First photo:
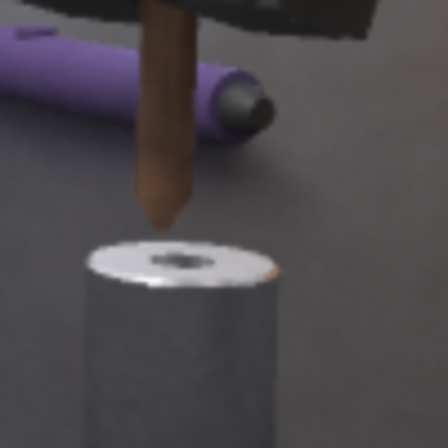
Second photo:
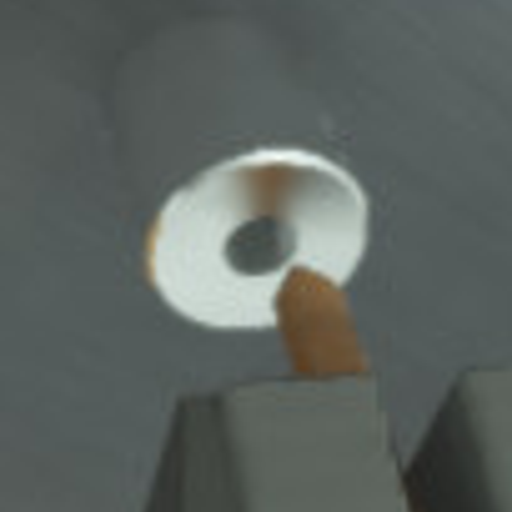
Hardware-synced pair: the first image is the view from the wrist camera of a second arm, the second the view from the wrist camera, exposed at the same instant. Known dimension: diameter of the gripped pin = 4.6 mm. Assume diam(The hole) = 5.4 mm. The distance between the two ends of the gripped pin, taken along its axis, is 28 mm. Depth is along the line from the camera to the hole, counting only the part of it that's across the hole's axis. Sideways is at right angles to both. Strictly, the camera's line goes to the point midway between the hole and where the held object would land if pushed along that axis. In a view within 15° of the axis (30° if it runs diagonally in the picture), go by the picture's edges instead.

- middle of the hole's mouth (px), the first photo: [182, 260]
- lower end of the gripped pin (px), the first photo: [161, 229]
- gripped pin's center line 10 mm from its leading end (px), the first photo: [166, 107]
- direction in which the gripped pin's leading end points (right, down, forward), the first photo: [-0.03, 1.00, 0.02]
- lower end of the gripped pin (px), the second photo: [295, 268]
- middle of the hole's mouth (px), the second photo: [260, 247]
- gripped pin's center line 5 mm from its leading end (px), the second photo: [314, 322]
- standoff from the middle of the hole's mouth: 2.4 mm
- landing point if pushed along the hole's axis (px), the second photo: [286, 245]
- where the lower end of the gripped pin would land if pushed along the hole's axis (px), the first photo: [161, 258]
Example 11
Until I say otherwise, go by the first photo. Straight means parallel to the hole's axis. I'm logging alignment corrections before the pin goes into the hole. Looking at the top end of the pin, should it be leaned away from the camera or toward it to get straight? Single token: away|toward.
toward
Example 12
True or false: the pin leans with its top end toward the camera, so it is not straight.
False
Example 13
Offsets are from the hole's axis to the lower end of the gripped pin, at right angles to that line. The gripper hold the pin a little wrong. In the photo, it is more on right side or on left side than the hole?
Left side
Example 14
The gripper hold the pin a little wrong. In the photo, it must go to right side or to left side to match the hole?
Right side
